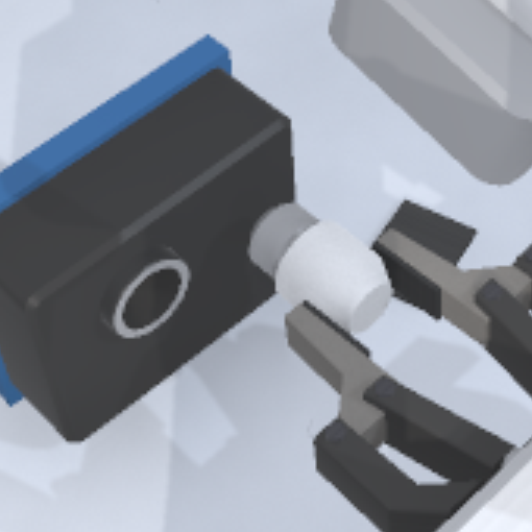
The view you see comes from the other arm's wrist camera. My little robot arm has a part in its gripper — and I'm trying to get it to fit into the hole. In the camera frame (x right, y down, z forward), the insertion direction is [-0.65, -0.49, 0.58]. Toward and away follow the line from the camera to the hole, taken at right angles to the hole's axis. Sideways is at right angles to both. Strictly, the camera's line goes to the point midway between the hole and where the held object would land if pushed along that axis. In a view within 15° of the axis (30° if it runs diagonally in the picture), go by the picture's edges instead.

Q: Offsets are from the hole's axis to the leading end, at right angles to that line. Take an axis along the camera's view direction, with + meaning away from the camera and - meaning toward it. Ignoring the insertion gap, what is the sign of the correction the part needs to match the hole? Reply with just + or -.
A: -
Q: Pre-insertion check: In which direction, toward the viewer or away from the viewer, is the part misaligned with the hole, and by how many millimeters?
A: Away from the viewer, 13.8 mm
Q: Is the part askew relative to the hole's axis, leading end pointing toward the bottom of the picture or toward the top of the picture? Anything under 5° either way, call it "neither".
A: neither
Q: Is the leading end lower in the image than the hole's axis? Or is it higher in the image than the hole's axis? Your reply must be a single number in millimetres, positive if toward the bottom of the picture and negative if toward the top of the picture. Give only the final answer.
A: -31.6
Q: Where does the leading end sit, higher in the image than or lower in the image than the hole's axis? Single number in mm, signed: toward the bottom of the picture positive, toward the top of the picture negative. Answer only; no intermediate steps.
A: -31.6
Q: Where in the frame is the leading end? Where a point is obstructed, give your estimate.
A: (268, 227)
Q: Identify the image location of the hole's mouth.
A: (152, 298)
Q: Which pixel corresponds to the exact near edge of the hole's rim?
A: (135, 287)
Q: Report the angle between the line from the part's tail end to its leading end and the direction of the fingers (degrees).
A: 2°
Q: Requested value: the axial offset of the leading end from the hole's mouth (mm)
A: 3.8 mm
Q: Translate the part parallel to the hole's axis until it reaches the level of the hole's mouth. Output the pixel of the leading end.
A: (258, 219)
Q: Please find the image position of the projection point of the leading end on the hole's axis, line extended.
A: (162, 308)
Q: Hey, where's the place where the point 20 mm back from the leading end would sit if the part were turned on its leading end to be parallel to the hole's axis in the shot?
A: (325, 272)
